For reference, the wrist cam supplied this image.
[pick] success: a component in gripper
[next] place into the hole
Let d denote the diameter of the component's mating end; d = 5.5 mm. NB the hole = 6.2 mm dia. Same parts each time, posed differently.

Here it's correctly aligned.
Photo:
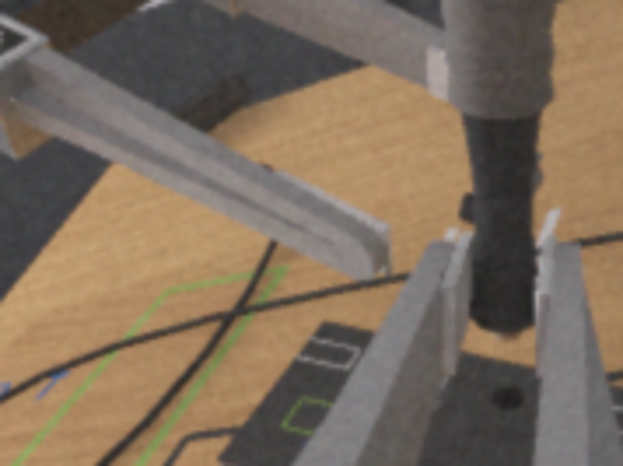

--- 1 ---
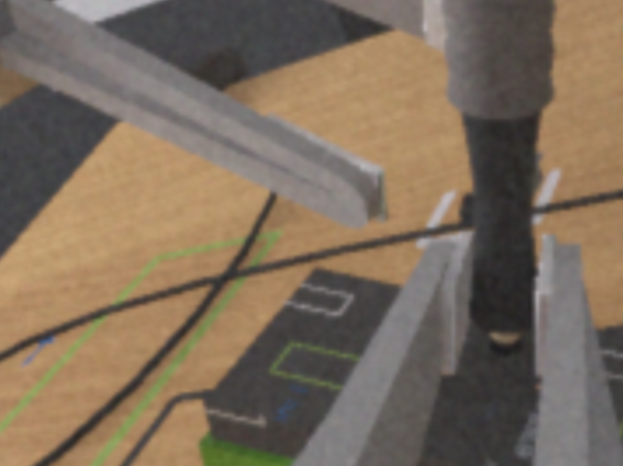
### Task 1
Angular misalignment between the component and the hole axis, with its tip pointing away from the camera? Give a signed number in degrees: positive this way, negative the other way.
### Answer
0
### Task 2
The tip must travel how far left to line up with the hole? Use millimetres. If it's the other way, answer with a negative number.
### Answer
0.0
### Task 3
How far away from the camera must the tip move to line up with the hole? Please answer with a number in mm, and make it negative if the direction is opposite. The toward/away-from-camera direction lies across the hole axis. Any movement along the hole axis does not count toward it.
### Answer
0.1
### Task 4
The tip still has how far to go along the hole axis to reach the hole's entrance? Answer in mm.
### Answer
2.9 mm

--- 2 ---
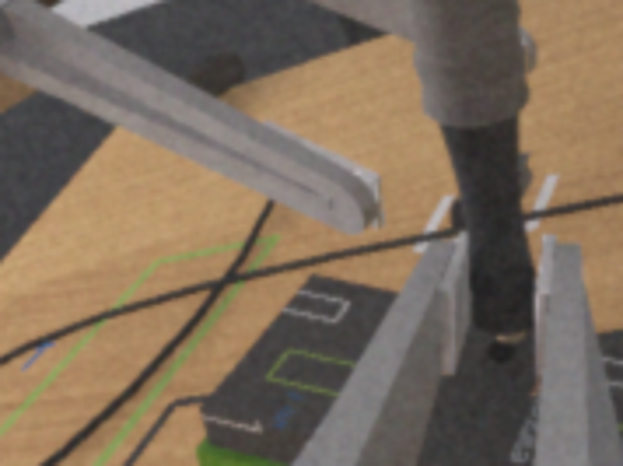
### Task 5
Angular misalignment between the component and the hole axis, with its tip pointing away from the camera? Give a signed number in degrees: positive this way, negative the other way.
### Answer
1
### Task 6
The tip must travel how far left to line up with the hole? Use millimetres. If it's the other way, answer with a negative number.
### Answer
1.6
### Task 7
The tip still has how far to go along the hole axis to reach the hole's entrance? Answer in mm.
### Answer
4.4 mm

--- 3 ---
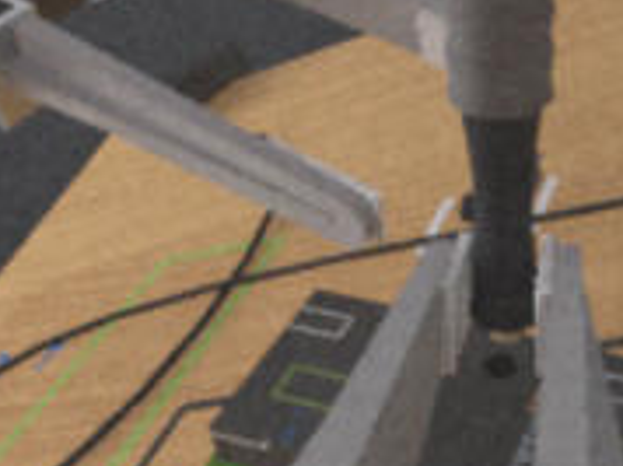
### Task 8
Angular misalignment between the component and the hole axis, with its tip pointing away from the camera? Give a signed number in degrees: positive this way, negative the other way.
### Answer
-2
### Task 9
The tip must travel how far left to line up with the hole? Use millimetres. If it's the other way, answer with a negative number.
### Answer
1.2
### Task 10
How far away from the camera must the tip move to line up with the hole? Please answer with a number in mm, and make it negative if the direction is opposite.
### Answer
2.5
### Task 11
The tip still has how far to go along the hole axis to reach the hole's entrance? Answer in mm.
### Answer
10.6 mm

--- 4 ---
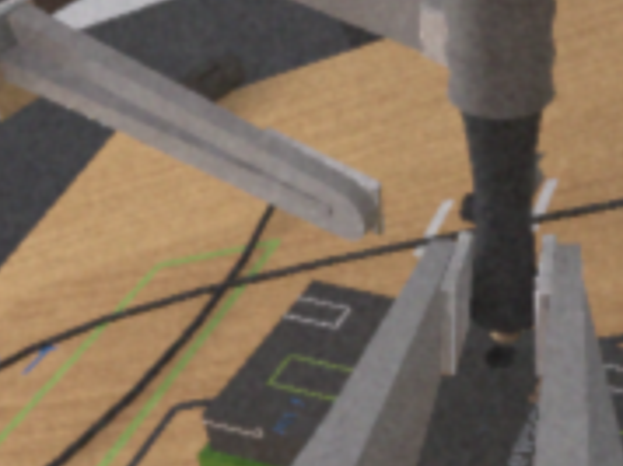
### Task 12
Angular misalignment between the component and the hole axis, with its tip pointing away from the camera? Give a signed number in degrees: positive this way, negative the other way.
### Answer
0
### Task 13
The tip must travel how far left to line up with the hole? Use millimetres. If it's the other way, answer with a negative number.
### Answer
1.0
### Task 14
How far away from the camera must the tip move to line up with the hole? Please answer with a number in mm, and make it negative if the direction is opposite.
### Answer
1.0
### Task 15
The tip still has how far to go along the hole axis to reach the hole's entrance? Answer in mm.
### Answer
6.6 mm

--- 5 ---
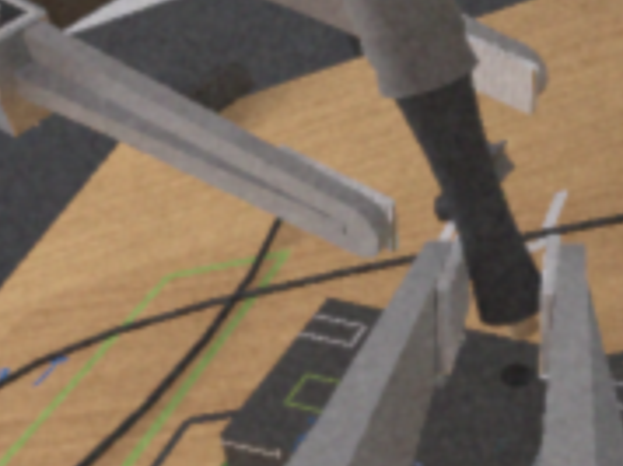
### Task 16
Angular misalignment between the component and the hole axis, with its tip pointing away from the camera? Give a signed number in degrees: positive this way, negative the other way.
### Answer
-12
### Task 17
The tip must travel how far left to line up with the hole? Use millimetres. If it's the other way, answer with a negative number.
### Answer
1.5
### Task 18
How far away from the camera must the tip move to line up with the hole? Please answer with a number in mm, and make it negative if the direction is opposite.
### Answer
1.0
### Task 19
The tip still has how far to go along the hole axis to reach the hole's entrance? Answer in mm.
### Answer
11.3 mm

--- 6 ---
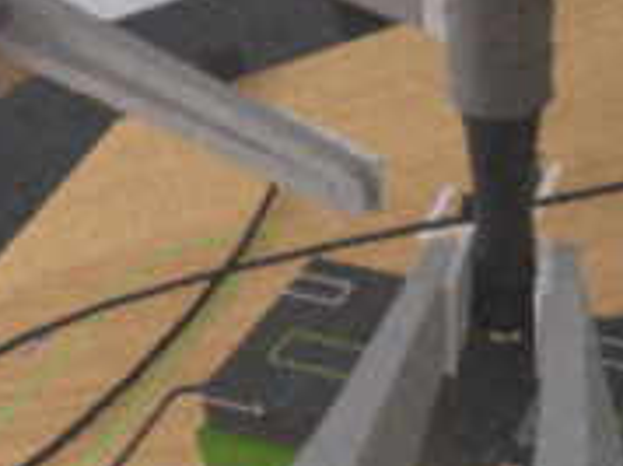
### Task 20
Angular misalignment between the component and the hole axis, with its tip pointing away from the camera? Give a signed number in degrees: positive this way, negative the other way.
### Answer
0
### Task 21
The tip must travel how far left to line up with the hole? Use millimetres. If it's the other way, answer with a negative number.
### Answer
-0.1
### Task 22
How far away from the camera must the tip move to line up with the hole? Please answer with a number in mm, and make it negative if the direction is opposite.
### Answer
0.1
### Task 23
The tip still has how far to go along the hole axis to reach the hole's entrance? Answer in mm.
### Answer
0.2 mm

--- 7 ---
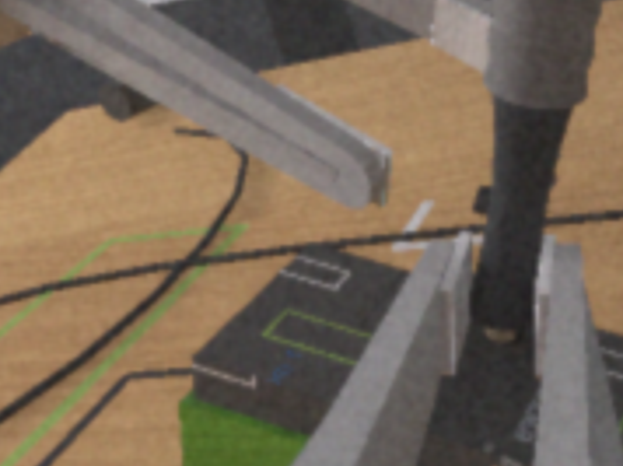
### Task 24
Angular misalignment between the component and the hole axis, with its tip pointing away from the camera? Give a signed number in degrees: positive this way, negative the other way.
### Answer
0
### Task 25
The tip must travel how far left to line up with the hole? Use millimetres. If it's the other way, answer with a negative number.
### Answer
-1.2
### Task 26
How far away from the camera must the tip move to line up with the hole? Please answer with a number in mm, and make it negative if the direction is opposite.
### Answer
0.0
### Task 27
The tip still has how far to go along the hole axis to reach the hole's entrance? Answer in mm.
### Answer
0.2 mm
